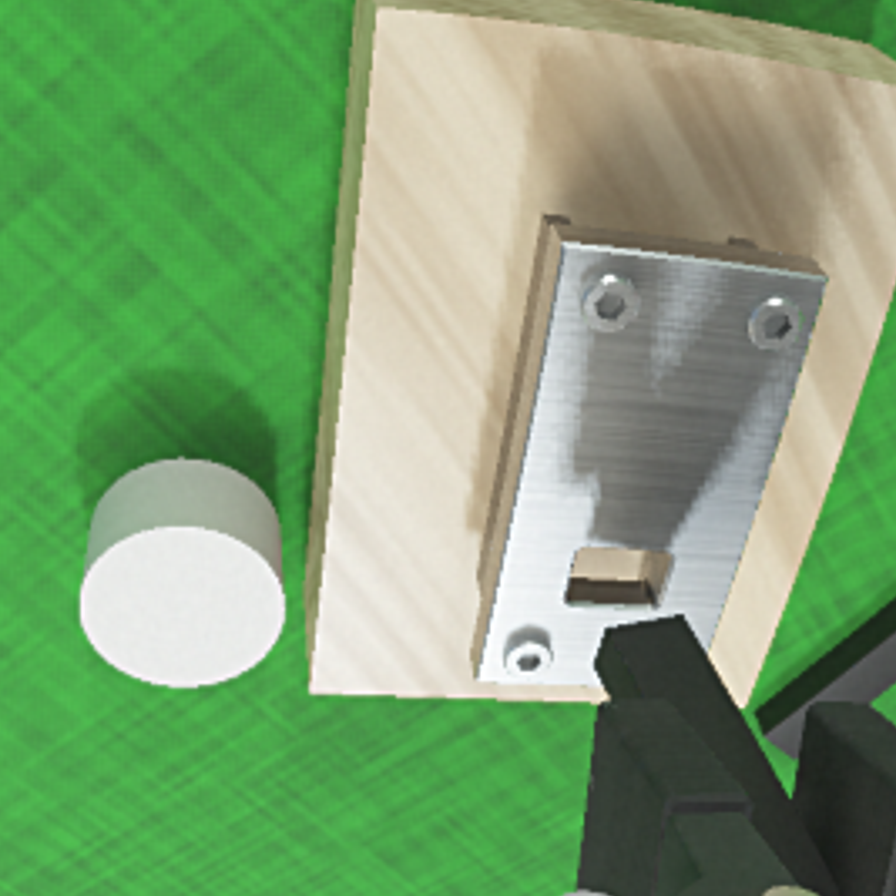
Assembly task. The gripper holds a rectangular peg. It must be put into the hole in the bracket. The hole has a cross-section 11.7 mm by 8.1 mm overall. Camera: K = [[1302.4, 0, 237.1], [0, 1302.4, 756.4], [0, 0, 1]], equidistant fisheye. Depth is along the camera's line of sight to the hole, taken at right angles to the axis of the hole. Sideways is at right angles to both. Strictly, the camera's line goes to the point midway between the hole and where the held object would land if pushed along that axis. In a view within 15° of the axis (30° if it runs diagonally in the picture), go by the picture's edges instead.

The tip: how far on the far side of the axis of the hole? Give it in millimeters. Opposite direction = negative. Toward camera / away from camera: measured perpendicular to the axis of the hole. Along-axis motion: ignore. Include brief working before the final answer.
Tip at [637, 639], hole at [619, 579]
Gap along the axis ≈ 9.9 mm
Pushed straight in, it lands at [617, 584]
Its miss has a component of 4.4 px farther from the camera
Scale that way ≈ 6.49 px/mm
Offset = 4.4 / 6.49 = 0.7 mm
Answer: 0.7
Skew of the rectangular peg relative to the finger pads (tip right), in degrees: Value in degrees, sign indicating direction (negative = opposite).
-14
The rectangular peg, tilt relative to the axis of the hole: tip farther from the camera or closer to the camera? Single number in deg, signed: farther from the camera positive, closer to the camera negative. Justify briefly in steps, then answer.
If it were straight, the rectangular peg would be seen about 43° from end-on
It's seen about 57° from end-on
Its rear end leans 57 - 43 = 14° farther from the camera, so its tip points closer to the camera
Answer: -14
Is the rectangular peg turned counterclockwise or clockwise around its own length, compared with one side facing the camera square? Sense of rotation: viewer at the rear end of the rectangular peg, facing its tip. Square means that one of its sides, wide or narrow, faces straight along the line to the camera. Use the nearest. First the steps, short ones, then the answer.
Across its tip, its midline runs from [597, 646] to [675, 632]
Square to the camera, that would run from [597, 661] to [676, 616]
So it's rolled about 33° clockwise
Answer: Clockwise
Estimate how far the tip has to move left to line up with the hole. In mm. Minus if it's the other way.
-0.4
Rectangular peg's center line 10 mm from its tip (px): [675, 707]
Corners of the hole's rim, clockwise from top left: [579, 548], [673, 555], [657, 609], [565, 604]
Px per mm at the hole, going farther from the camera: 6.5
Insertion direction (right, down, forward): [0.00, -0.71, 0.70]
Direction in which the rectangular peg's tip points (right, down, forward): [-0.25, -0.78, 0.57]
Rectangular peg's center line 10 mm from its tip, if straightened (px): [657, 699]
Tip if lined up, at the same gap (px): [638, 633]
